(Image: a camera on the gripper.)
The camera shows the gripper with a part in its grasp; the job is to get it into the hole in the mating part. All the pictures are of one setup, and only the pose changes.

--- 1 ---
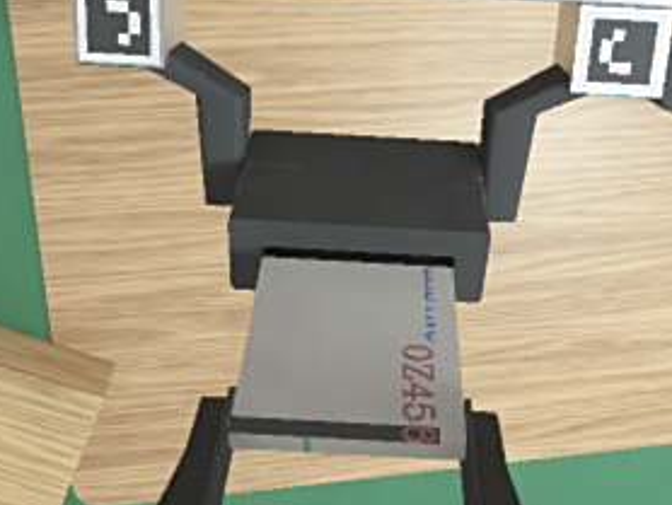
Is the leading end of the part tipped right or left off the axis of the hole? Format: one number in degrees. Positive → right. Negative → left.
0

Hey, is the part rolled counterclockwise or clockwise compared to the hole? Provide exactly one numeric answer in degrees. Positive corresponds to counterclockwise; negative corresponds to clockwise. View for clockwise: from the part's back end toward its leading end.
0

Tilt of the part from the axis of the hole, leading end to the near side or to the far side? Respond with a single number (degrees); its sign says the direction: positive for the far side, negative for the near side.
0

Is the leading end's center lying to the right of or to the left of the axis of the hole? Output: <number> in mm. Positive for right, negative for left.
0.0
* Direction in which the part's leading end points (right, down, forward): [0.03, -0.56, 0.83]

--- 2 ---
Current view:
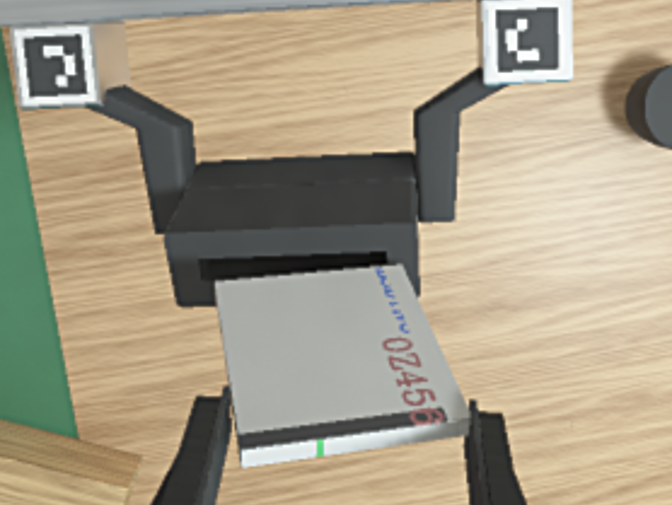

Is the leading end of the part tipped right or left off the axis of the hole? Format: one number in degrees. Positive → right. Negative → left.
-16

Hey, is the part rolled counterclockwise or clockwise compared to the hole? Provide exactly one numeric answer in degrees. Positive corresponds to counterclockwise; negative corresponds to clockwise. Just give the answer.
-7

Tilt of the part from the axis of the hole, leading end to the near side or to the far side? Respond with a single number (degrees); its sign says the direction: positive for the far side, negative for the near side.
-1

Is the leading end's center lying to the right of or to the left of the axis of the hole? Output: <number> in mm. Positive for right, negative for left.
3.6
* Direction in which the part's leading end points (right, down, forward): [-0.24, -0.49, 0.84]
